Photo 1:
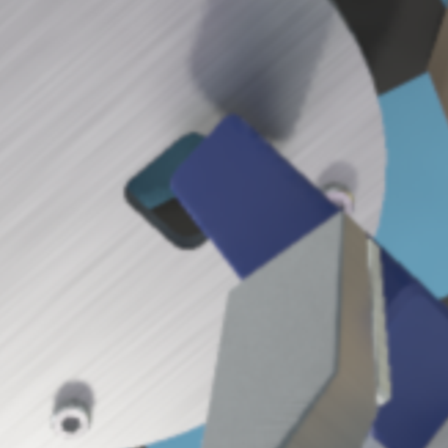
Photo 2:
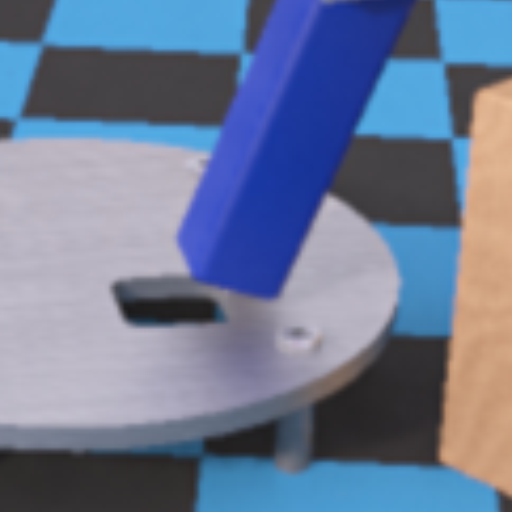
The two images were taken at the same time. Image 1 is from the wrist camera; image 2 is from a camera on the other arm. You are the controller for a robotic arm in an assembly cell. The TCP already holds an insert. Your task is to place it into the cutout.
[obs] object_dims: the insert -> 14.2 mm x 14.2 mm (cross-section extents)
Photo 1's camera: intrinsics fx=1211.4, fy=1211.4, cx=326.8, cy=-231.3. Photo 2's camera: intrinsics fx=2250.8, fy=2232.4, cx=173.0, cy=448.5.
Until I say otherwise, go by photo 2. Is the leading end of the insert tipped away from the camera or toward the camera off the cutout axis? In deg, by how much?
3 deg toward

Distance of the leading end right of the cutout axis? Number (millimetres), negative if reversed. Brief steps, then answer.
Leading end at [225, 271], cutout at [172, 300]
Gap along the axis ≈ 3.9 mm
Pushed straight in, it lands at [224, 296]
Its miss has a component of 51.9 px right
Scale that way ≈ 6.97 px/mm
Offset = 51.9 / 6.97 = 7.4 mm
Answer: 7.4

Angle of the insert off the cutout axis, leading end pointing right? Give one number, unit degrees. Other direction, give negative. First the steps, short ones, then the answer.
Leading end at [225, 271]
30 mm back along its center line: [307, 86]
If it were straight, that would be at [233, 74]
The difference has a component of 75.4 px right
At about 7.32 px/mm, that's 75.4 / 7.32 = 10.3 mm
Its back end leans asin(10.3 / 30) = 20° that way, so its leading end points left
Answer: -20

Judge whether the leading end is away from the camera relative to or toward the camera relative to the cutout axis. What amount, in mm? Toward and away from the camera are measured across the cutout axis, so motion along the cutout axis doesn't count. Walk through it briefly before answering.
Photo 2: leading end at [225, 271], cutout at [172, 300]
Photo 1: leading end at [228, 174], cutout at [190, 192]
Let g be the gap along the axis, d the offset away from photo 2's camera, and s the offset to the right in photo 2
s ≈ 7.4 mm
In photo 2 it looks 4.3 mm out along the axis: 0.89 g + 0.45 d - 0.01 s = 4.3
In photo 1 it looks -2.3 mm out along the axis: 0.55 g - 0.73 d - 0.41 s = -2.3
Solving: g = 3.9 mm, d = 2.0 mm
Answer: 2.0 mm away
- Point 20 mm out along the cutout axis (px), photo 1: [191, 278]
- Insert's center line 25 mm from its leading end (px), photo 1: [288, 239]
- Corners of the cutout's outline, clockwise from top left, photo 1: [114, 191], [194, 124], [266, 192], [187, 258]
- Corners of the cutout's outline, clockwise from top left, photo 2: [106, 279], [215, 272], [240, 321], [126, 329]
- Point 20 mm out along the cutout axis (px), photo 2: [175, 172]
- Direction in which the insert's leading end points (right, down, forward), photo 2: [-0.37, 0.82, 0.43]
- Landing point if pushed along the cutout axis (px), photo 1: [227, 159]
